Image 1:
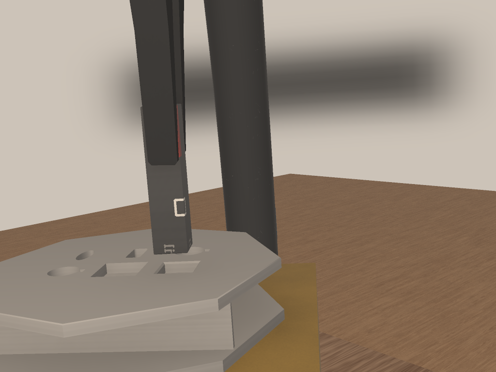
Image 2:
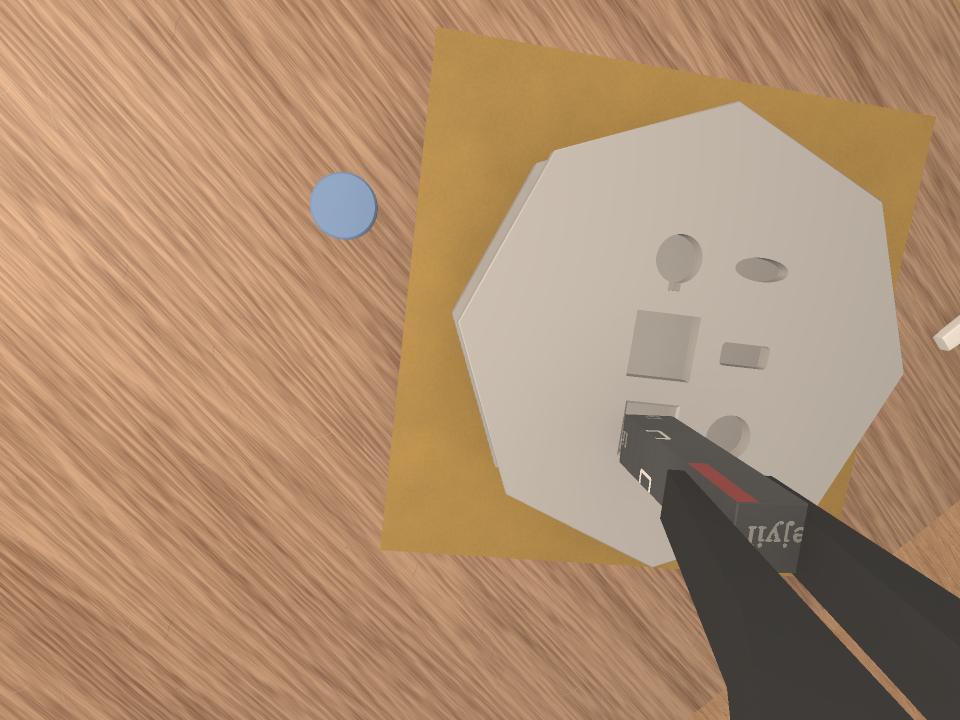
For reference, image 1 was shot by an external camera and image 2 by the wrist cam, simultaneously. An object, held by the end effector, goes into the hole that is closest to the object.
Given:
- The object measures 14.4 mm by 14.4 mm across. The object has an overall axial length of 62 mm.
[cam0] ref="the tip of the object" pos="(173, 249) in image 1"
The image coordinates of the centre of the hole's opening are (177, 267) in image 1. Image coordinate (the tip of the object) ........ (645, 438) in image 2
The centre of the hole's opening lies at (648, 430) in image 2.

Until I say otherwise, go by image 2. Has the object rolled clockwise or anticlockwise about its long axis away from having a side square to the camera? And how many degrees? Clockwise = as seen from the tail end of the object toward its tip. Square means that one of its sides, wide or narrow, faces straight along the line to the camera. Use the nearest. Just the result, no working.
Anticlockwise, 35 degrees
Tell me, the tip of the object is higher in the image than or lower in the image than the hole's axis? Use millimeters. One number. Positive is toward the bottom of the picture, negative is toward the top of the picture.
-0.5
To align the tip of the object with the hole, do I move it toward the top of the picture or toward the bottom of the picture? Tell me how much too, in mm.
Down, 0.5 mm
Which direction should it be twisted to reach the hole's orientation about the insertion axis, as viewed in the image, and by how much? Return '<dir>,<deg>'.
clockwise,3
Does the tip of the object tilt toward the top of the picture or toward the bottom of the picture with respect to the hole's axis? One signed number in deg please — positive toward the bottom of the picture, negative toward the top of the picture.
0
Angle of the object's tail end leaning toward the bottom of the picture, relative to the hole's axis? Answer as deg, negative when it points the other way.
0
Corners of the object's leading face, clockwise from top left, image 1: (160, 245), (192, 244), (187, 253), (153, 254)
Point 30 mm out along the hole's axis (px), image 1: (171, 200)
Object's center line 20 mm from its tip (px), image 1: (169, 203)
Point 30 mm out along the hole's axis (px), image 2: (693, 464)
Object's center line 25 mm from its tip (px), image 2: (683, 469)
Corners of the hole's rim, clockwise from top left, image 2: (628, 403), (677, 408), (668, 457), (619, 453)
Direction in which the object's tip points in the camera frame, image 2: [-0.11, -0.18, 0.98]
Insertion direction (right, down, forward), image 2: [-0.11, -0.18, 0.98]
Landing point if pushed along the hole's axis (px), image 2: (633, 429)
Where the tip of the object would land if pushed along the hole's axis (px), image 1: (175, 270)
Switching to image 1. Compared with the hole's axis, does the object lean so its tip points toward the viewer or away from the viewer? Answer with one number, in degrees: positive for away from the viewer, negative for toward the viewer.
0
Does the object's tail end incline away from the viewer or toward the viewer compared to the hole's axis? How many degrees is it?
0 degrees
